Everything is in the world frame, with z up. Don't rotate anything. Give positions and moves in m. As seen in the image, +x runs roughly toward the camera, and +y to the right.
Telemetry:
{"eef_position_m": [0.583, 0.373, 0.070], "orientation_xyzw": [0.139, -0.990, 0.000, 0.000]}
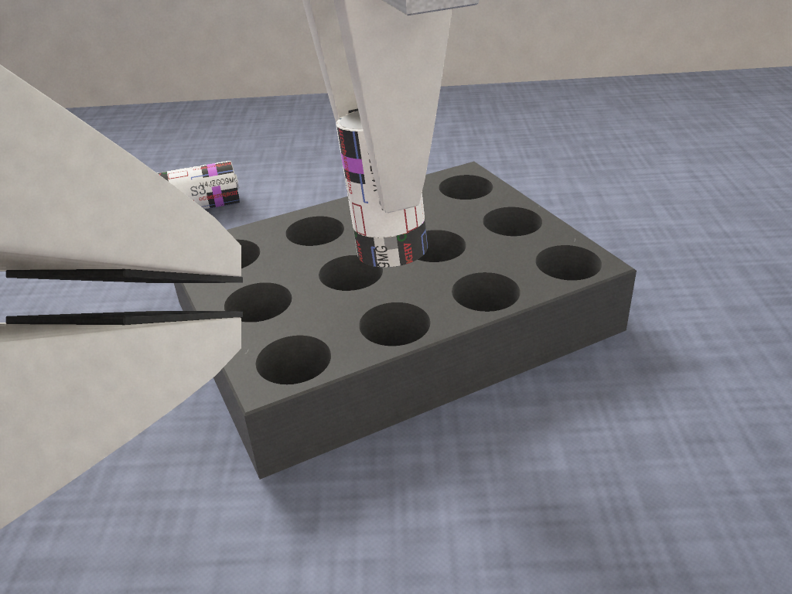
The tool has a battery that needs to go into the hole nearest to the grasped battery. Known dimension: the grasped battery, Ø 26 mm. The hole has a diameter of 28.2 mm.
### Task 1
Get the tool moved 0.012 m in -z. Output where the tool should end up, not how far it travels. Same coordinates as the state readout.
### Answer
[0.583, 0.373, 0.058]
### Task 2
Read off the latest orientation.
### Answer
[0.139, -0.990, 0.000, 0.000]
